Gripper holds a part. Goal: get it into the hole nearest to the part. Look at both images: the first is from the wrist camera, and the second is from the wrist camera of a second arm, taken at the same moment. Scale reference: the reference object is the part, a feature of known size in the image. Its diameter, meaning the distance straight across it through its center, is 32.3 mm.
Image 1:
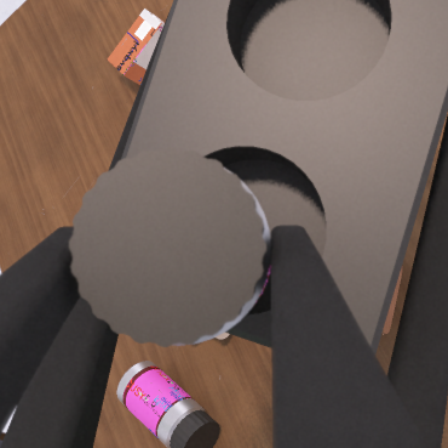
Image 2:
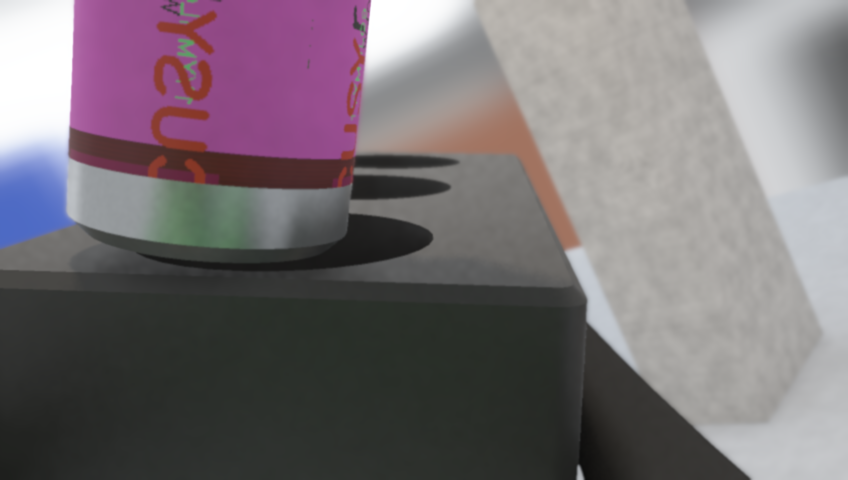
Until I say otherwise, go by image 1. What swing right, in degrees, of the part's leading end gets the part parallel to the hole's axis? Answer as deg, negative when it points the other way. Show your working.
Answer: Leading end at [200, 257]
50 mm back along its center line: [178, 249]
If it were straight, that would be at [145, 247]
The difference has a component of 32.7 px right
At about 5.56 px/mm, that's 32.7 / 5.56 = 5.9 mm
Its tail end leans asin(5.9 / 50) = 7° that way, so its leading end points left
Answer: 7

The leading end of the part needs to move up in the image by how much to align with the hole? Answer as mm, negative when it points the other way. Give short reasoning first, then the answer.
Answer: Leading end at [200, 257], hole at [241, 229]
Gap along the axis ≈ 1.8 mm
Pushed straight in, it lands at [202, 257]
Its miss has a component of 28.2 px down in the image
Scale that way ≈ 4.33 px/mm
Offset = 28.2 / 4.33 = 6.5 mm
Answer: 6.5

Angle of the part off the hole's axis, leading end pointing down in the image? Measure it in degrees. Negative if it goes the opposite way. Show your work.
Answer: Leading end at [200, 257]
50 mm back along its center line: [178, 249]
If it were straight, that would be at [145, 247]
The difference has a component of 2.3 px down in the image
At about 5.75 px/mm, that's 2.3 / 5.75 = 0.4 mm
Its tail end leans asin(0.4 / 50) = 0° that way
Answer: 0
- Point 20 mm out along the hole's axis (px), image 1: [227, 223]
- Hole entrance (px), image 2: [287, 235]
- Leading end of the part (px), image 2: [212, 234]
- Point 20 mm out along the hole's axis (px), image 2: [283, 83]
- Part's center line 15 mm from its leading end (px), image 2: [221, 110]
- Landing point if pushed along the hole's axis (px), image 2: [213, 248]

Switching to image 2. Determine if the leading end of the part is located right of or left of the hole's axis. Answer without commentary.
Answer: Left

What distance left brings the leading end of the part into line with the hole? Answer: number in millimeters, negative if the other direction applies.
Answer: -9.4
